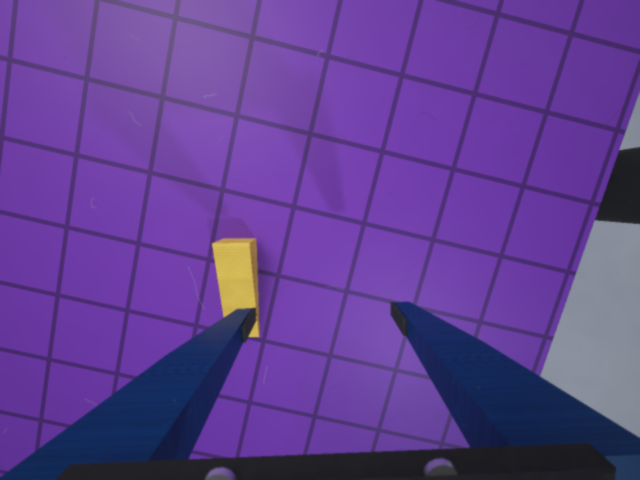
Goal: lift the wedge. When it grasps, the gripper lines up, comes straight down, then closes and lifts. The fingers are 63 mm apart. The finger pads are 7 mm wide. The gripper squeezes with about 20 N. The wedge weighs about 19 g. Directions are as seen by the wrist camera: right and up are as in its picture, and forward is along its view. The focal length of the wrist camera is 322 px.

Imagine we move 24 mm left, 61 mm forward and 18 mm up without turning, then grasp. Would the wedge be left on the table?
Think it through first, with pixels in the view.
Open fingertips: [238, 265] and [334, 261]
Their height above the table: 10 mm
Way in: a finger hits the wedge at [234, 263].
Answer: Yes

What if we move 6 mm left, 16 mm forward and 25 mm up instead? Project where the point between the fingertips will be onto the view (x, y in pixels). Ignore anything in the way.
[310, 257]
